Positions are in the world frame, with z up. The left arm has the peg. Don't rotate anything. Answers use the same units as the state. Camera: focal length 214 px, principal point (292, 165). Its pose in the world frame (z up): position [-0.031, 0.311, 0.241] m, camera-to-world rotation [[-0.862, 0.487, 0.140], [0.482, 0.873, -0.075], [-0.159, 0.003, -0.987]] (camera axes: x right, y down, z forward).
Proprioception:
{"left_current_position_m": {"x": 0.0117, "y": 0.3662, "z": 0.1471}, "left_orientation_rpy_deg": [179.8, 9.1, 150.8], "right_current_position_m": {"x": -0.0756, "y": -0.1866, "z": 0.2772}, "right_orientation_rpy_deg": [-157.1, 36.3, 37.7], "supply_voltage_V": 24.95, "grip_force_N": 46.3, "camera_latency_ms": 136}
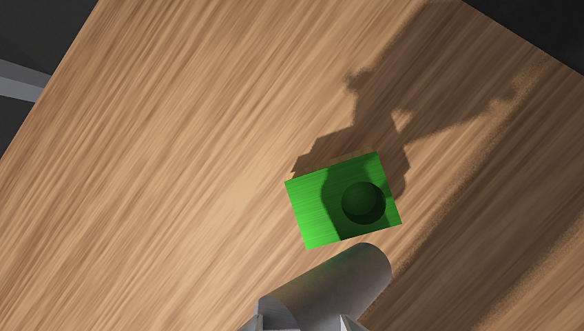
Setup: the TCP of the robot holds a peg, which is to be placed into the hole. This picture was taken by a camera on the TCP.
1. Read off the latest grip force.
46.3 N

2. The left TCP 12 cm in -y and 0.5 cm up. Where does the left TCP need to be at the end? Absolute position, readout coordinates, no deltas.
{"x": 0.0117, "y": 0.2462, "z": 0.1521}

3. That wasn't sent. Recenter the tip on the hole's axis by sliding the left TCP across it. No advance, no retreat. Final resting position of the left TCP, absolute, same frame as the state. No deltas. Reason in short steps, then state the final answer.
Now at {"x": 0.0117, "y": 0.3662, "z": 0.1471}
Move by {"x": -0.0192, "y": -0.0371, "z": 0.0000}
x: 0.0117 - 0.0192 = -0.0075
y: 0.3662 - 0.0371 = 0.3291
z: 0.1471 + 0.0000 = 0.1471
Answer: {"x": -0.0075, "y": 0.3291, "z": 0.1471}
